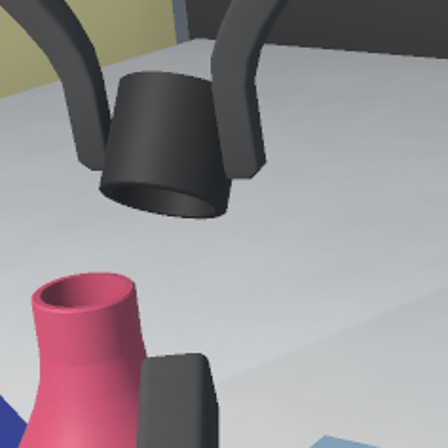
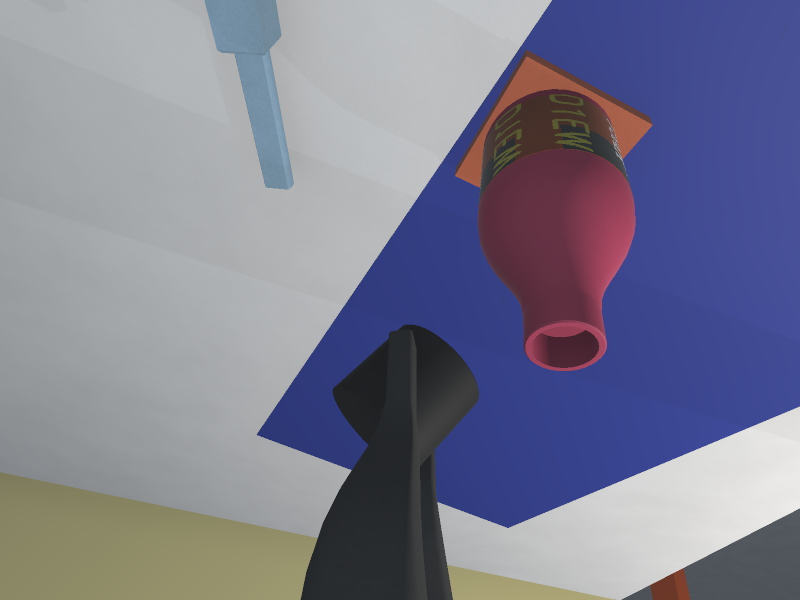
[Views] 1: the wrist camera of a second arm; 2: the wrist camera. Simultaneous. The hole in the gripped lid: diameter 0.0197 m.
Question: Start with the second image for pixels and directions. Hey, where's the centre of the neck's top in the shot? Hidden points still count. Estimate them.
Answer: (564, 348)

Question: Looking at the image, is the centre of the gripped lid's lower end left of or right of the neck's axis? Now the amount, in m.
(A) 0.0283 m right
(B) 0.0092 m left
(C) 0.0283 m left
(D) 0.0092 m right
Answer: C

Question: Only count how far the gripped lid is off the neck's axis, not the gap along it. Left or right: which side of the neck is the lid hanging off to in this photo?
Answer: left

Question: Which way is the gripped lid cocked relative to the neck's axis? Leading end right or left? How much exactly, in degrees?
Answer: right, 34°

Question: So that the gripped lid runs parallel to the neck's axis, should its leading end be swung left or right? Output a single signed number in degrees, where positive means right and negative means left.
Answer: -34

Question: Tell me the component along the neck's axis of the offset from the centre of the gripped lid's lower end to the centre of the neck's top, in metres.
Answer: 0.0067 m

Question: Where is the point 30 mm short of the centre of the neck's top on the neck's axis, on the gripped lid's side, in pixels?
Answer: (575, 474)

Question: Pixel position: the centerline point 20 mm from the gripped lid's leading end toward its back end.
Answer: (375, 427)

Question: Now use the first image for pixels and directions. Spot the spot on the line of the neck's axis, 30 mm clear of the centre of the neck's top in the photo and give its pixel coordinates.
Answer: (58, 120)

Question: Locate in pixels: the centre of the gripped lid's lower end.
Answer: (162, 201)

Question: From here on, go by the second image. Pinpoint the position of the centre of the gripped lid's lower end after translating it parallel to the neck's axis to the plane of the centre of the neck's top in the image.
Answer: (440, 342)

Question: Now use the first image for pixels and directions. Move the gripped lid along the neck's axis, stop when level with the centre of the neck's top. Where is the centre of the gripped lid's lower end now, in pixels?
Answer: (166, 235)

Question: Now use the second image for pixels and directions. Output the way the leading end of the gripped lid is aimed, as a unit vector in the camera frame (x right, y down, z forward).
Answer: [0.67, -0.59, 0.45]

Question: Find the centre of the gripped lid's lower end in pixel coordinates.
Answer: (437, 365)

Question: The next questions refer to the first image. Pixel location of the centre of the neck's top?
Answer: (83, 290)

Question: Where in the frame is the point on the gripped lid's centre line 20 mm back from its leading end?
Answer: (181, 99)

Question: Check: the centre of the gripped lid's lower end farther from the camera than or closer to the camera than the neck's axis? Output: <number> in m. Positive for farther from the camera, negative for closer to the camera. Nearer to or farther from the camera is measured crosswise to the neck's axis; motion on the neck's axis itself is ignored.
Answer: 0.0233

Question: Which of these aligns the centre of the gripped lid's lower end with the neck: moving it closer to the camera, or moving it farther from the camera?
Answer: closer
